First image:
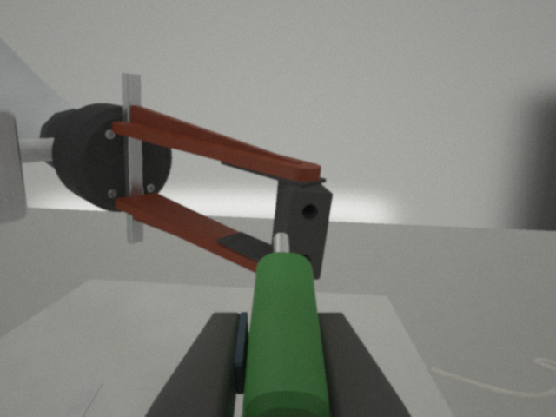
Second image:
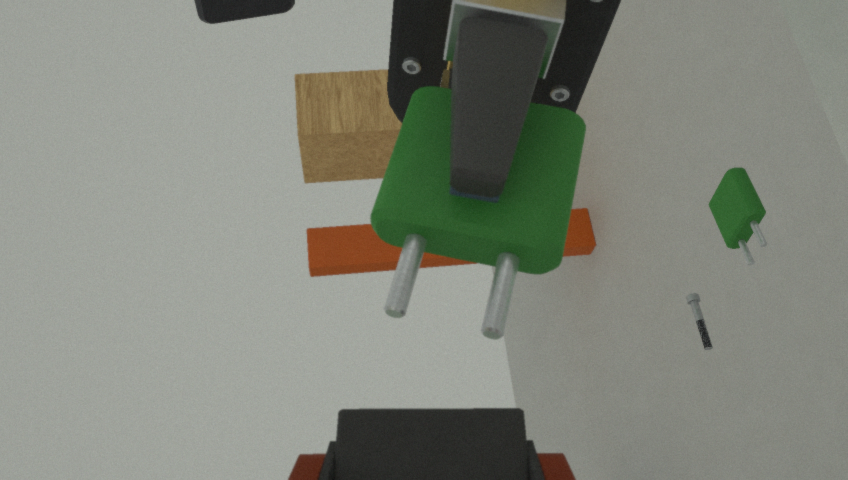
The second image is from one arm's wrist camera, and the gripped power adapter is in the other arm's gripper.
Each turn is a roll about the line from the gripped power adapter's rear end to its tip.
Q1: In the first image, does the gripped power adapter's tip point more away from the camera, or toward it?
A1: away
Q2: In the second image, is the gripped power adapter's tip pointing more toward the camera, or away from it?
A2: toward
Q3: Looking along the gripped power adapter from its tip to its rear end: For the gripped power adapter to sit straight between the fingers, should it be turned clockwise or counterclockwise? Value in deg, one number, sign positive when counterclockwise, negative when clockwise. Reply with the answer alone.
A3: -7
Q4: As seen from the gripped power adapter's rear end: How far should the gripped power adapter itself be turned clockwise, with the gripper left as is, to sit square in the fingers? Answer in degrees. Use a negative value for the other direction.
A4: -7
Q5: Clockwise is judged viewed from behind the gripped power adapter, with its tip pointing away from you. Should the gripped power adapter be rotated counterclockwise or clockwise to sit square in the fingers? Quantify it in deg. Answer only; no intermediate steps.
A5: counterclockwise, 7°
